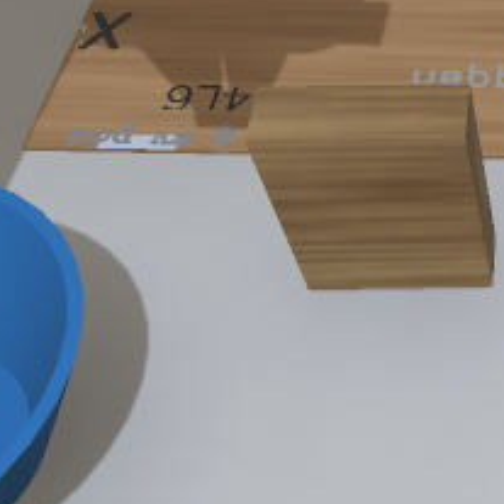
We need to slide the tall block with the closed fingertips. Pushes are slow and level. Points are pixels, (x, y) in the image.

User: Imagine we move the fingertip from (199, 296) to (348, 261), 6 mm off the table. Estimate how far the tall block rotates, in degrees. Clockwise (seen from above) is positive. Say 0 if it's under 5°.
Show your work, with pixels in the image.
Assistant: In the image, it goes mostly right.
The center of mass is at (384, 193). Projected to the push's height, it's at (400, 250).
The push's line passes through the center of mass.
Pushing right, through the center of mass, slides it with almost no turn.
Answer: 0
